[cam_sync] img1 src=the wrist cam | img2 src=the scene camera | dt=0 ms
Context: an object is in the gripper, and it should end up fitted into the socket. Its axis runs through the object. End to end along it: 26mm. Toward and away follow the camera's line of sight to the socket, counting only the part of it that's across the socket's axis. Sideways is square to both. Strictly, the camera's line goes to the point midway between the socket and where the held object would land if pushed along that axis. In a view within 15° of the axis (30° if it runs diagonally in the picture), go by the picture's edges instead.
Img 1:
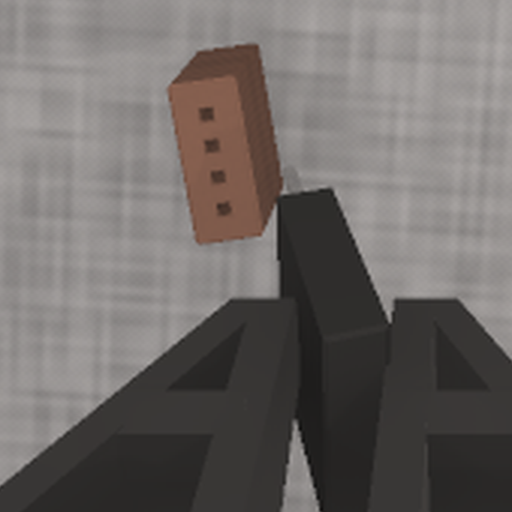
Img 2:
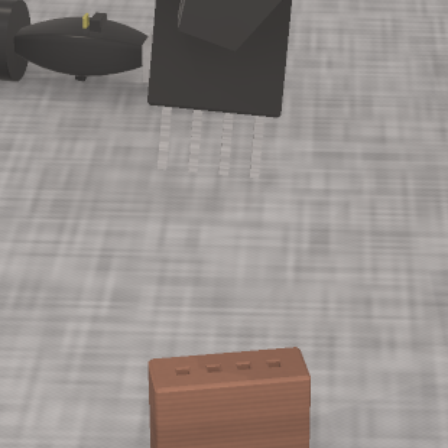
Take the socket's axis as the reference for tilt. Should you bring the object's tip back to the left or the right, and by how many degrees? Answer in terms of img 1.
The right, 21°

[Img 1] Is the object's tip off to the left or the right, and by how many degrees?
The left, 21°

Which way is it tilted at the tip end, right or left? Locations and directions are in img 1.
left

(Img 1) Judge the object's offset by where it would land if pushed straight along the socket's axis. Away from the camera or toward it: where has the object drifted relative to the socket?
Toward it

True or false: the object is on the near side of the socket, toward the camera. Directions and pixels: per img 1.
True

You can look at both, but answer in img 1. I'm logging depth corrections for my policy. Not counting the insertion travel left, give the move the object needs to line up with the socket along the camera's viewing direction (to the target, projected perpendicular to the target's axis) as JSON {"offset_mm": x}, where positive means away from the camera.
{"offset_mm": 7.0}

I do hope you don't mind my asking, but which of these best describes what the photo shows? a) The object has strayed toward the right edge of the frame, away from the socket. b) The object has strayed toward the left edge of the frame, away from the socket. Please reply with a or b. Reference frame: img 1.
a

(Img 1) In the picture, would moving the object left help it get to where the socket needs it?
Yes

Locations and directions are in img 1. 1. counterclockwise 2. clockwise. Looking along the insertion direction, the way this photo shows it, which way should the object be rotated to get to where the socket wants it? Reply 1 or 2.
1

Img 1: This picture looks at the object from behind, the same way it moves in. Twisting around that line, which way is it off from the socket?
Clockwise.
